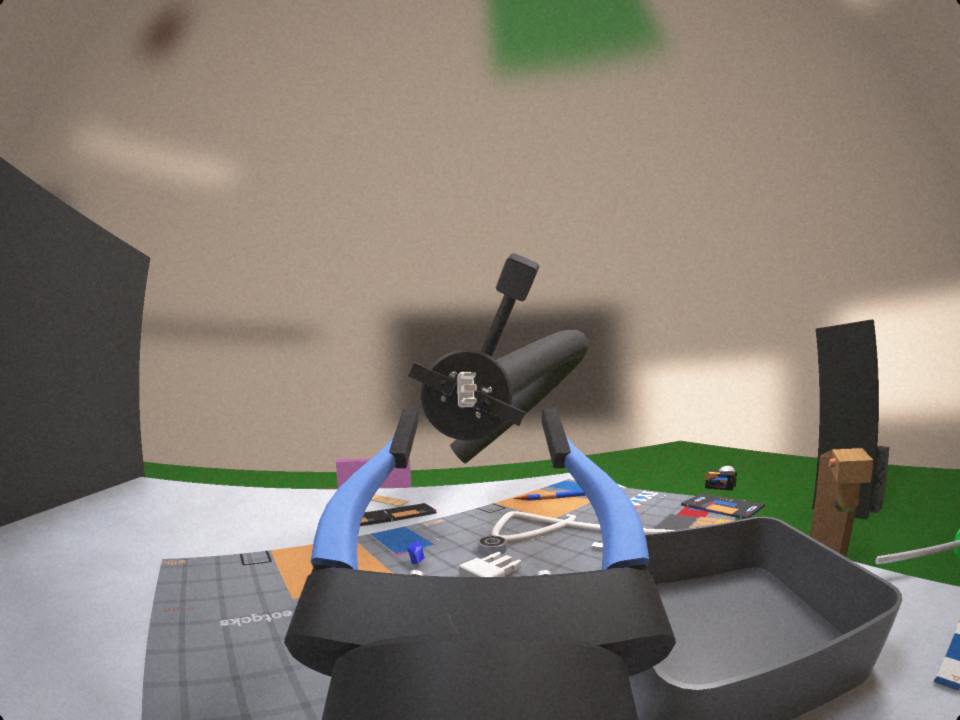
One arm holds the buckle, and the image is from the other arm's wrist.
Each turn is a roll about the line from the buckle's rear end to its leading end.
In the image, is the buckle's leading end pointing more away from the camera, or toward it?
Toward
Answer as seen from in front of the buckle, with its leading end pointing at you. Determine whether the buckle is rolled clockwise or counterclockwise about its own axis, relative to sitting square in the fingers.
Counterclockwise
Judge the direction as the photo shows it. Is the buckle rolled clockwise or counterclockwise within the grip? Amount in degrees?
Counterclockwise, 26 degrees
